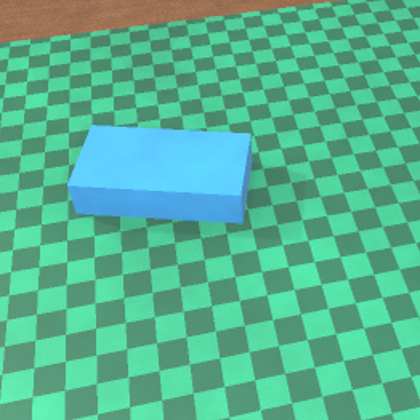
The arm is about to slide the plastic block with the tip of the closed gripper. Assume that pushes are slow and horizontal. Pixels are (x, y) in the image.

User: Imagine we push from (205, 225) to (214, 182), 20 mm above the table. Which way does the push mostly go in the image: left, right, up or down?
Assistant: up

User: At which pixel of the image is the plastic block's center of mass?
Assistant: (165, 173)

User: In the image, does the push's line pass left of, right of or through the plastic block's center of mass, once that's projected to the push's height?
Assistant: Right of it

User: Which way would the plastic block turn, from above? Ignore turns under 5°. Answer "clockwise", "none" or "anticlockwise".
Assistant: anticlockwise
